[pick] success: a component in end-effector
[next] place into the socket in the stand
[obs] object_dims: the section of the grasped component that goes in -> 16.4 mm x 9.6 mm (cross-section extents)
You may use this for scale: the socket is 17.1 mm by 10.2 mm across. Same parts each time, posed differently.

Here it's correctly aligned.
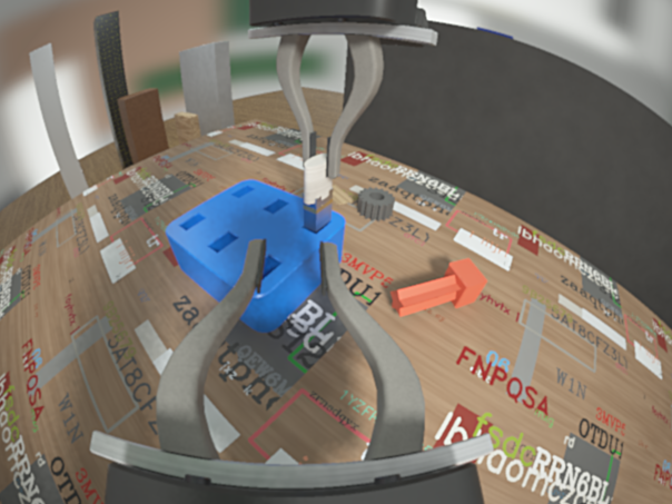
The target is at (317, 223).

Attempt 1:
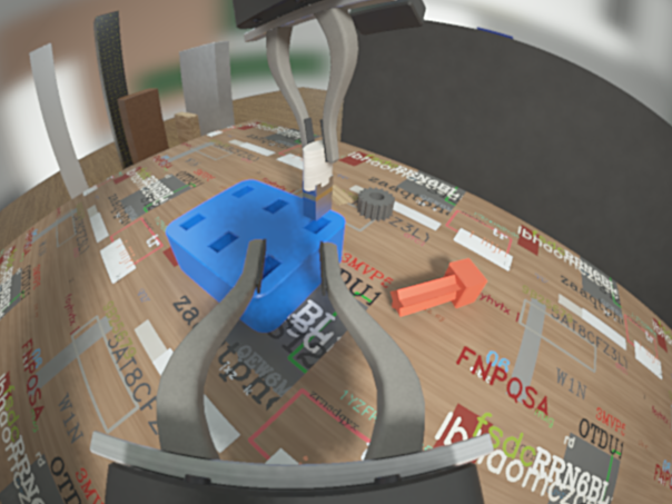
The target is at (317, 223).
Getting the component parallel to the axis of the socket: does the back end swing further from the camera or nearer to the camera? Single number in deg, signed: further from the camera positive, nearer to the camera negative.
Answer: 0
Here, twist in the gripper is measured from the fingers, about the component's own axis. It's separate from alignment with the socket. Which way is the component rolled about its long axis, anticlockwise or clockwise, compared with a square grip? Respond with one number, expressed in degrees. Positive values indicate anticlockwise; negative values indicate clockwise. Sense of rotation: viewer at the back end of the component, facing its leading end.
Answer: 11
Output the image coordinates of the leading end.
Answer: (317, 212)
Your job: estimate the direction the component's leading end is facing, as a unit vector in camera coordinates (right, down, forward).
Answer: [-0.04, 0.72, 0.70]

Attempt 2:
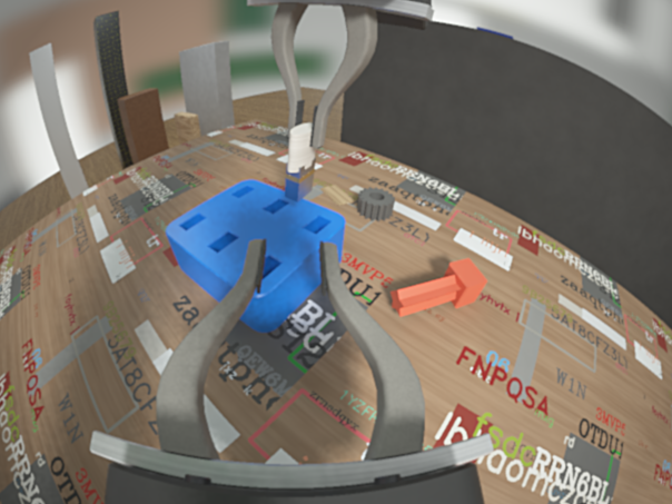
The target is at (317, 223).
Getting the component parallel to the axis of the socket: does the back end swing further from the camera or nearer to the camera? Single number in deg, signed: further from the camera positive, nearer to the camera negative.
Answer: 4
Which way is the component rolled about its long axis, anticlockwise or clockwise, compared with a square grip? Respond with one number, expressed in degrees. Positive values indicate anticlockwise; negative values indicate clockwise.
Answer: 7
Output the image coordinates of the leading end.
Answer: (298, 194)
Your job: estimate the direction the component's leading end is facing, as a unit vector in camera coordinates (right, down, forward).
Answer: [-0.15, 0.66, 0.74]

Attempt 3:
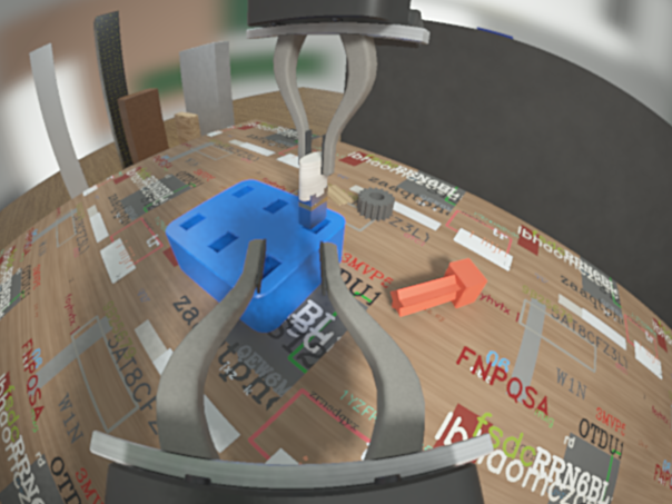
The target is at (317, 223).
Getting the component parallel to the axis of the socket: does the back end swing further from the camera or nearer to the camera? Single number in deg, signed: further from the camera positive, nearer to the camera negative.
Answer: -1
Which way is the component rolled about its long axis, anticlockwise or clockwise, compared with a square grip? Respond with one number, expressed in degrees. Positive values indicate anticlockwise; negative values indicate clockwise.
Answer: 0
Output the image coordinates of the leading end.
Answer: (312, 221)
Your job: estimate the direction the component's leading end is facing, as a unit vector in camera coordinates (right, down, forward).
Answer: [-0.06, 0.73, 0.68]

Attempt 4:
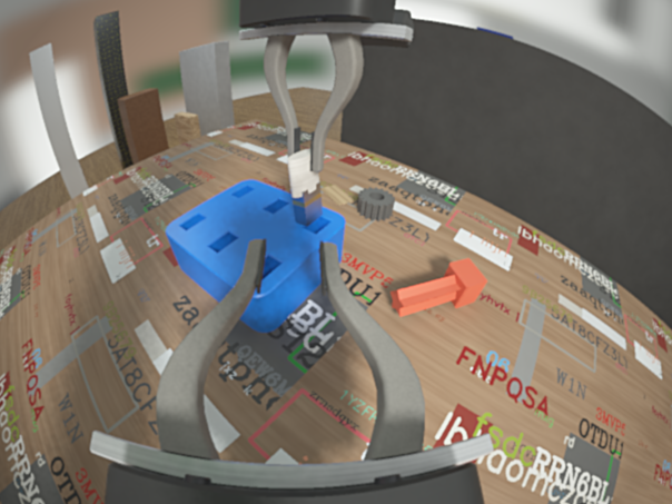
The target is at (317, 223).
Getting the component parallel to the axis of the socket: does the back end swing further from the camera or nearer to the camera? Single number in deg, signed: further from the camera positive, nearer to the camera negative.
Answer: -4
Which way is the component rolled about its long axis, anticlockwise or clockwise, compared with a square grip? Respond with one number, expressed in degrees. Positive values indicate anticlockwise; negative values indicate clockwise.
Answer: 0
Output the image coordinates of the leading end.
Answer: (309, 218)
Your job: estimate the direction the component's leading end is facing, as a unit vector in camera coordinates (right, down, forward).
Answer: [0.04, 0.76, 0.65]

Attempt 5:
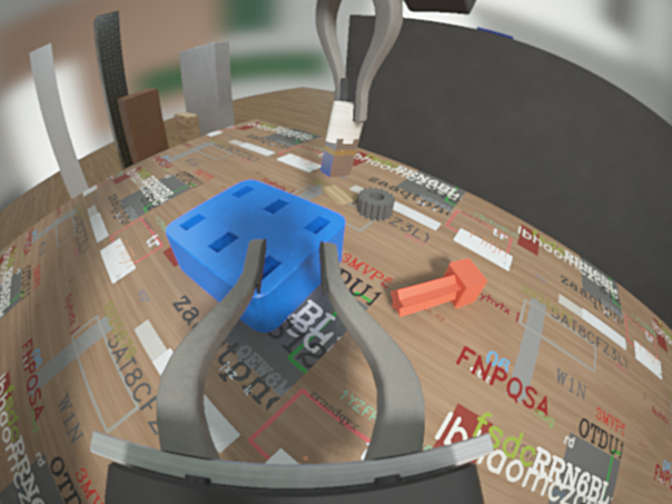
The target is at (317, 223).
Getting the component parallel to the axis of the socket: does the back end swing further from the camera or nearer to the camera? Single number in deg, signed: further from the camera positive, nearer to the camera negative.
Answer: -5
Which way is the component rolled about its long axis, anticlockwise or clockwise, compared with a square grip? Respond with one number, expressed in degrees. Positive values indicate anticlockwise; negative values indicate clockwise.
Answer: 0
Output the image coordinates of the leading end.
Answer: (335, 173)
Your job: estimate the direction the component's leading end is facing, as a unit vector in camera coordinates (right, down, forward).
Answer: [-0.20, 0.76, 0.62]

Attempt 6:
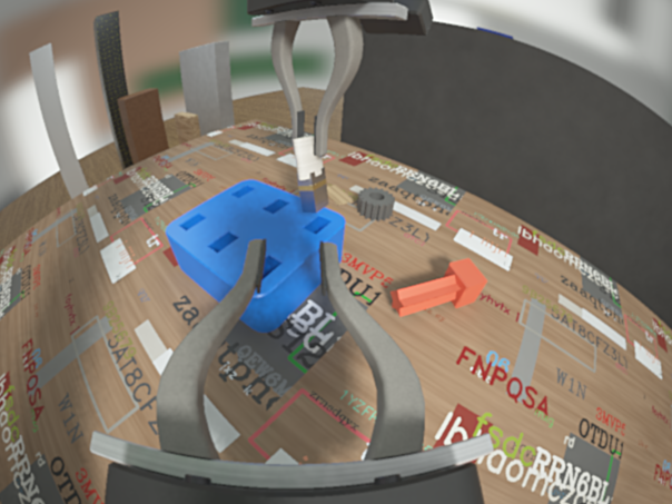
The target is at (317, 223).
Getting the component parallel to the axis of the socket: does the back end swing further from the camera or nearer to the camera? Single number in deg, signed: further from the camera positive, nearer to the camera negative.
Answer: -15
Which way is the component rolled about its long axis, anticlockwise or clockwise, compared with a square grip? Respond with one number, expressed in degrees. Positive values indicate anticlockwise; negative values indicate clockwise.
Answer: 17
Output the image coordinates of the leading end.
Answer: (316, 208)
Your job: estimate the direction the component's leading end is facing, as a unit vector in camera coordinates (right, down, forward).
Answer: [0.11, 0.86, 0.49]

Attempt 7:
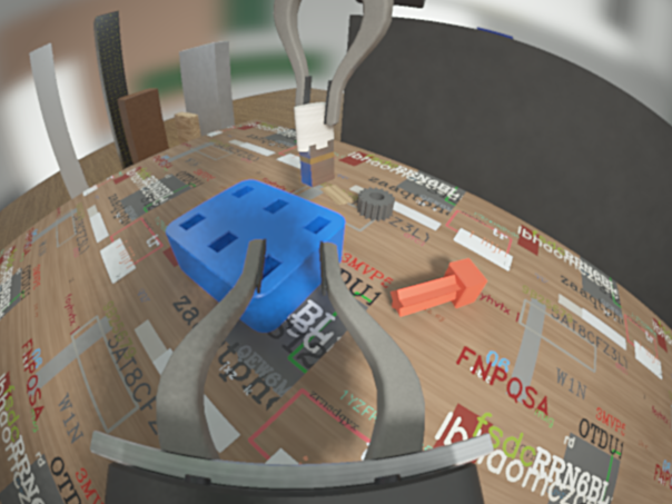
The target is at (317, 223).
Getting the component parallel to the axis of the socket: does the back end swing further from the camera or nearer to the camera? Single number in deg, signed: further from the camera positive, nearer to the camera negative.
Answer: -4
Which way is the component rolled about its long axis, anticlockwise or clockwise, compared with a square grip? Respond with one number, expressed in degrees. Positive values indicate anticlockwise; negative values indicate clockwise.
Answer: -18
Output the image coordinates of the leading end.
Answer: (318, 181)
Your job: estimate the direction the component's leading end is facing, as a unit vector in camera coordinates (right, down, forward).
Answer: [0.03, 0.75, 0.66]
